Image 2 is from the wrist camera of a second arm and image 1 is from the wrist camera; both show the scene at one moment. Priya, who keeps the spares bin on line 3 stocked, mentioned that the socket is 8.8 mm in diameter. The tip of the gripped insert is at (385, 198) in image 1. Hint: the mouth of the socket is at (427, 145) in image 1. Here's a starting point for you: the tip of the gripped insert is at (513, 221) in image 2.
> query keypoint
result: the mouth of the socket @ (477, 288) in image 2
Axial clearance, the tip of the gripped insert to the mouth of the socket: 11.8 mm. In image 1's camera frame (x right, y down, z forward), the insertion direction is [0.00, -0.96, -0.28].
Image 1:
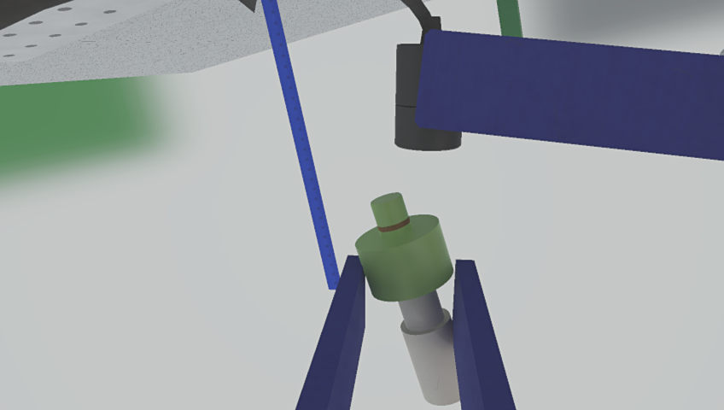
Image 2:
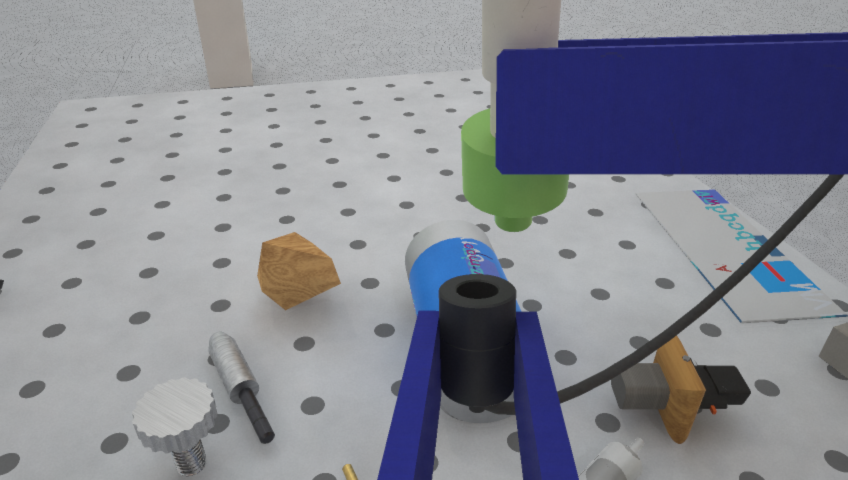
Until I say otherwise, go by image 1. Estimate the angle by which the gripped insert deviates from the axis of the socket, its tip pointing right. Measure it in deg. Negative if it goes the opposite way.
-18

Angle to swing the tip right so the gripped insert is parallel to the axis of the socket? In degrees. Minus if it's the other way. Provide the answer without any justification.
18

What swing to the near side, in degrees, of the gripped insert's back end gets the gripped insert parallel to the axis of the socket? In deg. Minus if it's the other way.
0

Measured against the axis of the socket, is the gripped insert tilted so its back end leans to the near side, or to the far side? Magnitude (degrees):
0 deg

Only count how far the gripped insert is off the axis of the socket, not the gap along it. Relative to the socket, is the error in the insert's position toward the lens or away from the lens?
Toward the lens

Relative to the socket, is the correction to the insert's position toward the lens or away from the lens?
Away from the lens

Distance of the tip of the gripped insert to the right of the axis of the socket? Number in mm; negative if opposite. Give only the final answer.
-10

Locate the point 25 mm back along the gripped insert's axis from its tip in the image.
(414, 289)

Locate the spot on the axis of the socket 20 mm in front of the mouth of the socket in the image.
(424, 222)

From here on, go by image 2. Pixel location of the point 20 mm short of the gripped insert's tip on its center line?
(516, 140)

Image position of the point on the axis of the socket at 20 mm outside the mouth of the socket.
(477, 197)

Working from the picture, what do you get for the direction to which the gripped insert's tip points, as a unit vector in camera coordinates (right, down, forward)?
[0.07, 0.78, 0.62]

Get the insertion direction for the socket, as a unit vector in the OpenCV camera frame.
[0.03, 0.94, 0.35]

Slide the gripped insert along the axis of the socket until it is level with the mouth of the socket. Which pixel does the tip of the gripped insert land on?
(512, 271)

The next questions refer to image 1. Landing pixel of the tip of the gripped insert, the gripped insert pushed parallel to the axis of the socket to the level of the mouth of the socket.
(386, 150)
